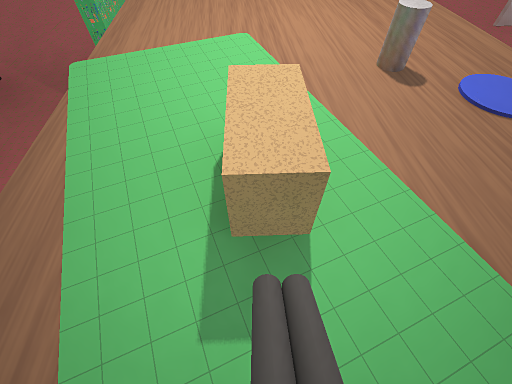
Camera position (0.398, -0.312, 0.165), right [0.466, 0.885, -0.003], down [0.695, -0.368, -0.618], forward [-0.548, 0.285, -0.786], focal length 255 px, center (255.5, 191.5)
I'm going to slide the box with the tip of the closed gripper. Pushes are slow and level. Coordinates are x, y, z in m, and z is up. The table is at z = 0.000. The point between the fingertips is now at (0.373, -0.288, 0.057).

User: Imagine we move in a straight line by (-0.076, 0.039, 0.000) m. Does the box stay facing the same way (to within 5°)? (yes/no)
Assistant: yes
